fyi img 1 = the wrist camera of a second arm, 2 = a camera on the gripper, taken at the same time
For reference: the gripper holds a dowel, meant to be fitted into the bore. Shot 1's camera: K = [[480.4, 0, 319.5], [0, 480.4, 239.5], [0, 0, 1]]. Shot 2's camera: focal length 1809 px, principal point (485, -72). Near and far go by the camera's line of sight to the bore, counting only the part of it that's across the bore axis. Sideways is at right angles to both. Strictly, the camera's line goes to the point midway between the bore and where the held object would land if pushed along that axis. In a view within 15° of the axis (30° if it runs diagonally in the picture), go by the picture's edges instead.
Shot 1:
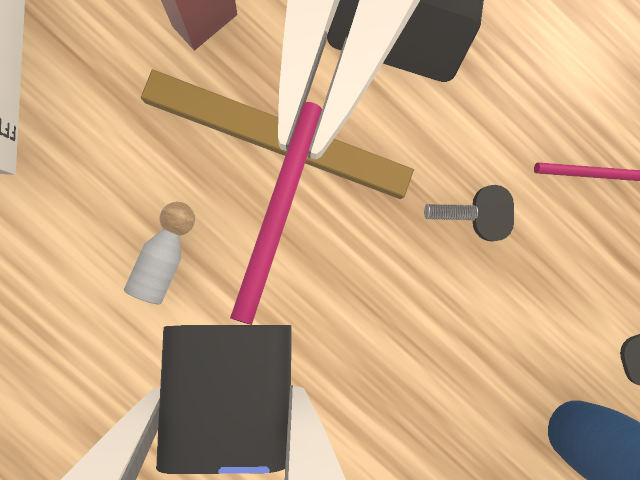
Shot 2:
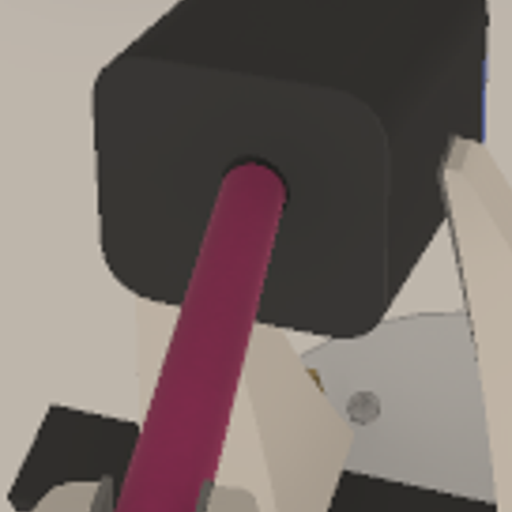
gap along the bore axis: 1.0 mm
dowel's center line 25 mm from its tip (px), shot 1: (271, 230)
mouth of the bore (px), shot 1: (240, 325)
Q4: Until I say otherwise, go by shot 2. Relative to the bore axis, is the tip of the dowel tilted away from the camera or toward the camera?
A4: away
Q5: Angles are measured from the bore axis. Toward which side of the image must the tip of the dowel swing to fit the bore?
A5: Right
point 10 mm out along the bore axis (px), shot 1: (241, 286)
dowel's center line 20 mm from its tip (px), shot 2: (221, 300)
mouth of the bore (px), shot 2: (255, 188)
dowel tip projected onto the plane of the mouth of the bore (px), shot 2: (256, 188)
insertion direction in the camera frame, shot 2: [0.29, -0.35, 0.89]
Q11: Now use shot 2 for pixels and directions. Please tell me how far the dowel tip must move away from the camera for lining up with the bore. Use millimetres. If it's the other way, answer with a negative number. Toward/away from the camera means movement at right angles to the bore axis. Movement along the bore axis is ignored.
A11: 0.1
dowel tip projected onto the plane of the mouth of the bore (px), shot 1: (240, 325)
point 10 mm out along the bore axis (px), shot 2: (208, 243)
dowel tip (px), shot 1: (240, 321)
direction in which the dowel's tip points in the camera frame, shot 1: [-0.28, 0.93, -0.25]
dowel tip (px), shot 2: (252, 193)
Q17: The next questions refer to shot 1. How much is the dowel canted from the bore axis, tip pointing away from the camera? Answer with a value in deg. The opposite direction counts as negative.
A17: -3
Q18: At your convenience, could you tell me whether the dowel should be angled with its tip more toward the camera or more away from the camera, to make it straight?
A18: Away
